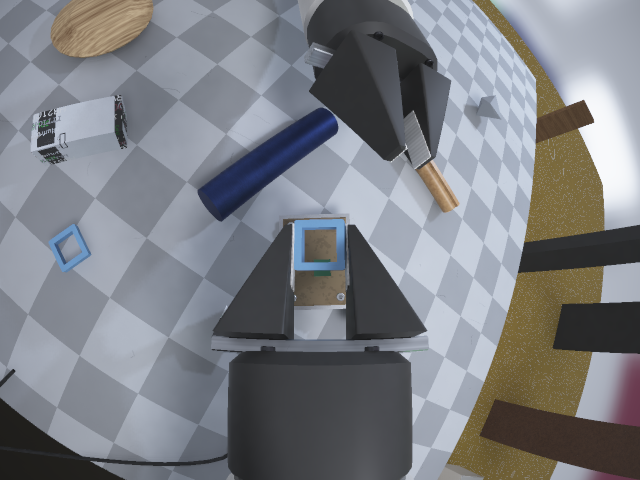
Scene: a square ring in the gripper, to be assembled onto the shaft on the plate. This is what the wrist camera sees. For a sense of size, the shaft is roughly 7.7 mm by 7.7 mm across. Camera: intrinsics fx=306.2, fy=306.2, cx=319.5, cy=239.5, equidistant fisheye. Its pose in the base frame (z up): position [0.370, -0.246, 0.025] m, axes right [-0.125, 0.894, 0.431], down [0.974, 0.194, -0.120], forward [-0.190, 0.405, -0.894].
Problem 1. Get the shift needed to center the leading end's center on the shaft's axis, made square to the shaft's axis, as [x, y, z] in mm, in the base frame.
[9.2, 1.9, 0.2]
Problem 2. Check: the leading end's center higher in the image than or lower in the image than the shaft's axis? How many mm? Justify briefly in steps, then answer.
Leading end at (320, 246), shaft at (322, 267)
Gap along the axis ≈ 5.7 mm
Pushed straight on, it lands at (320, 247)
Its miss has a component of 20.3 px toward the top of the picture
Scale that way ≈ 2.16 px/mm
Offset = 20.3 / 2.16 = 9.4 mm
So: 9.4 mm higher
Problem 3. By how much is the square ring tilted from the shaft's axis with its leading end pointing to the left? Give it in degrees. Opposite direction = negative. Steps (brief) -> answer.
Leading end at (320, 246)
10 mm back along its center line: (318, 243)
If it were straight, that would be at (321, 243)
The difference has a component of 2.8 px to the left
At about 2.42 px/mm, that's 2.8 / 2.42 = 1.2 mm
Its back end leans asin(1.2 / 10) = 7° that way, so its leading end points to the right
So: -7
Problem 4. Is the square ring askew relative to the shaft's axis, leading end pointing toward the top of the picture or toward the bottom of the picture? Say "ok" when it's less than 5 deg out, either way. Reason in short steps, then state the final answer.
Leading end at (320, 246)
10 mm back along its center line: (318, 243)
If it were straight, that would be at (321, 243)
The difference has a component of 0.1 px toward the bottom of the picture
At about 2.4 px/mm, that's 0.1 / 2.4 = 0.0 mm
Its back end leans asin(0.0 / 10) = 0° that way
So: ok
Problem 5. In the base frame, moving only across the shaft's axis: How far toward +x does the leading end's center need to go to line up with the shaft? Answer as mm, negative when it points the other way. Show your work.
Move to the right ≈ 0.6 mm, along [-0.12, 0.89, 0.43]
Move toward the bottom of the picture ≈ 9.4 mm, along [0.99, 0.14, -0.01]
x: 0.6 × -0.12 + 9.4 × 0.99 = 9.2 mm
So: +9.2
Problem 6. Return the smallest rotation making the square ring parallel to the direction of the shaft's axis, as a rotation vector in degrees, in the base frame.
[-7, -1, 0]
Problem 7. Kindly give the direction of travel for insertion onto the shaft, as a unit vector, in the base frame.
[-0.07, 0.43, -0.90]
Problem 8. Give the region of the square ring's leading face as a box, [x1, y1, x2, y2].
[296, 221, 345, 270]
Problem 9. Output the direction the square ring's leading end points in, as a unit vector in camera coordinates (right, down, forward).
[0.12, 0.12, 0.99]
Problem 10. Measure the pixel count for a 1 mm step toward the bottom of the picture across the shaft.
2.2
